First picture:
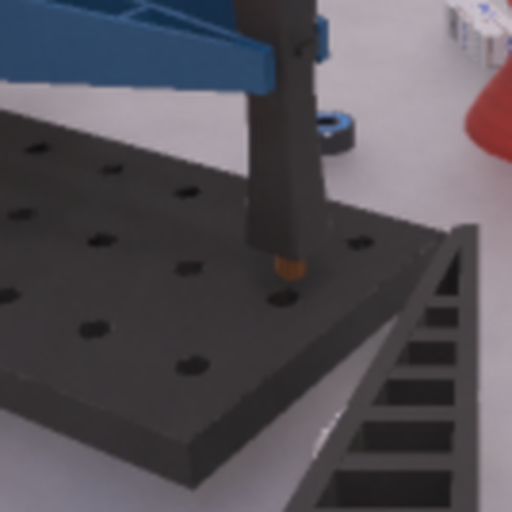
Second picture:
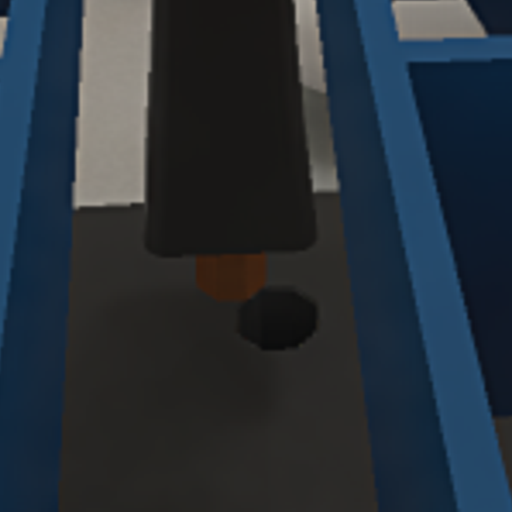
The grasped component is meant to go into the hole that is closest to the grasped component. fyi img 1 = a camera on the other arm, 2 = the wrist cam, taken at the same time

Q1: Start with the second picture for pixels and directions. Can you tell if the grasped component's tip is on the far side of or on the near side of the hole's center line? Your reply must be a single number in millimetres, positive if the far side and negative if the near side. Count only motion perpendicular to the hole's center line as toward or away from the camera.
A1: 0
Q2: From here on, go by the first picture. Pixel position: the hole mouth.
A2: (282, 298)
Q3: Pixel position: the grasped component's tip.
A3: (291, 272)
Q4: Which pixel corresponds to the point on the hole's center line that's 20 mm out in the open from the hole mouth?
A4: (276, 218)
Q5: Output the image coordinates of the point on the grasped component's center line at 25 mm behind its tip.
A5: (285, 173)
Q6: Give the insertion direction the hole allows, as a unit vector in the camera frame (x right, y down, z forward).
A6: [-0.01, 0.88, 0.47]
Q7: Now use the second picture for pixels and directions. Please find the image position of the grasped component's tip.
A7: (231, 277)
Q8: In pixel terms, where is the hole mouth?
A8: (277, 317)
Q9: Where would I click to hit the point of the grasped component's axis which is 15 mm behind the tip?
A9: (226, 127)
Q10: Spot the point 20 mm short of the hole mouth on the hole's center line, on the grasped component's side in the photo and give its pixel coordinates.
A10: (266, 125)
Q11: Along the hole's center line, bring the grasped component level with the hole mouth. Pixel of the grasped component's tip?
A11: (233, 320)
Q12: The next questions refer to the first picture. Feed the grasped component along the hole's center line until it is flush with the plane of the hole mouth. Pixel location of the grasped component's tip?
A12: (293, 290)
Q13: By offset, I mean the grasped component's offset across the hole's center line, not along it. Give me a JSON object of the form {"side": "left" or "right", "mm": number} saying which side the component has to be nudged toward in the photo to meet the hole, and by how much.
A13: {"side": "left", "mm": 2}
